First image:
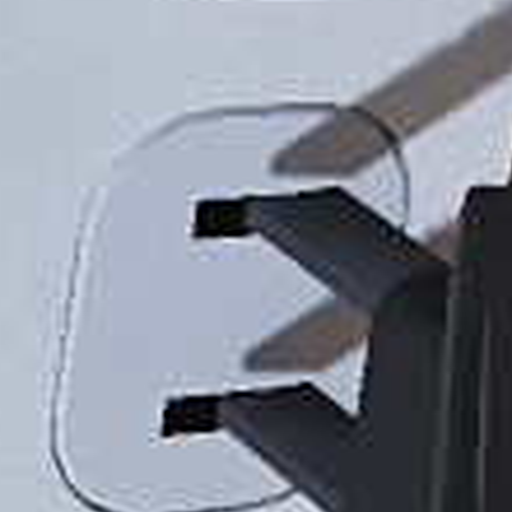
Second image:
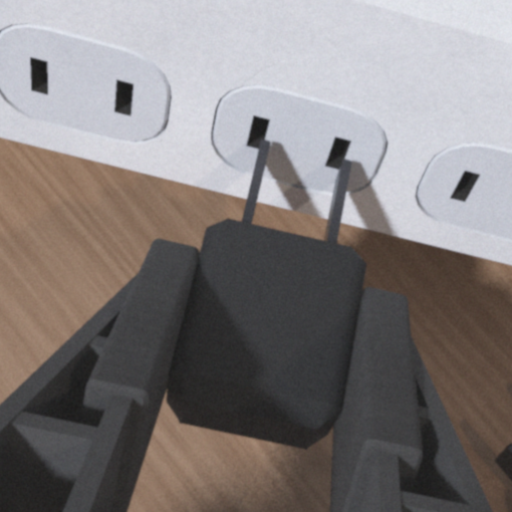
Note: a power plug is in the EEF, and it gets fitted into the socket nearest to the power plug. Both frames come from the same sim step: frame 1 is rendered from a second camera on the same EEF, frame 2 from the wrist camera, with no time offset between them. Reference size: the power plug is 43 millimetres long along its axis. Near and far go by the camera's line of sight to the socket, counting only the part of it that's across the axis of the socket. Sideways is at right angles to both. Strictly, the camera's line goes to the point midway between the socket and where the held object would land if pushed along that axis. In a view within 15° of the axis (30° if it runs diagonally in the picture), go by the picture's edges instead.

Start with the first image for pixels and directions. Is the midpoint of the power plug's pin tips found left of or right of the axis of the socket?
Right
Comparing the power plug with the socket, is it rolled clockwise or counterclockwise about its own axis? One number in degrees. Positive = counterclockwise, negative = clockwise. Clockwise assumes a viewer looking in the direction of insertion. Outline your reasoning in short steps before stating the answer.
Across its tip, its midline runs from (258, 409) to (290, 189)
Matched to the socket, that would run from (255, 410) to (292, 189)
So it's rolled about 2° counterclockwise
Answer: +2
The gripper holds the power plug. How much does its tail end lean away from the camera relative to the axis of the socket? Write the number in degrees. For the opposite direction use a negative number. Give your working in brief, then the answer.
If it were straight, the power plug would be seen about 39° from end-on
It's seen about 45° from end-on
Its tail end leans 45 - 39 = 6° away from the camera, so its tip points towards the camera
Answer: +6
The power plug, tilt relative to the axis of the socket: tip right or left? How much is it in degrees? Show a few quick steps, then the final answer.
Tip at (274, 301)
10 mm back along its center line: (373, 378)
If it were straight, that would be at (353, 382)
The difference has a component of 17.3 px right
At about 18.15 px/mm, that's 17.3 / 18.15 = 1.0 mm
Its tail end leans asin(1.0 / 10) = 6° that way, so its tip points left
Answer: 6 degrees left
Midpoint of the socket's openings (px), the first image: (235, 315)
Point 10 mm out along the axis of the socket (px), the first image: (313, 396)
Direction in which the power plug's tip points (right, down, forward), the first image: [-0.61, -0.36, 0.70]
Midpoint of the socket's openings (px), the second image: (298, 143)
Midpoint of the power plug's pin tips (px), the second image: (304, 159)
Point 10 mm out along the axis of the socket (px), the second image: (287, 193)
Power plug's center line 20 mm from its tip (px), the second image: (279, 273)
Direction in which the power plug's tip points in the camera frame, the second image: [0.15, -0.88, 0.46]
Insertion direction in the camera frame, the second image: [0.12, -0.81, 0.57]
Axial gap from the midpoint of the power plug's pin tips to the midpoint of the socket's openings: 1.5 mm
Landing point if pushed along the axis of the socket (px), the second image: (305, 151)
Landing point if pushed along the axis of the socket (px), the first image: (262, 289)
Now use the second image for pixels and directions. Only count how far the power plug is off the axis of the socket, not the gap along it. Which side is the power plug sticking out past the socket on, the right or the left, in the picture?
right
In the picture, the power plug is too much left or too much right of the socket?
Too much right
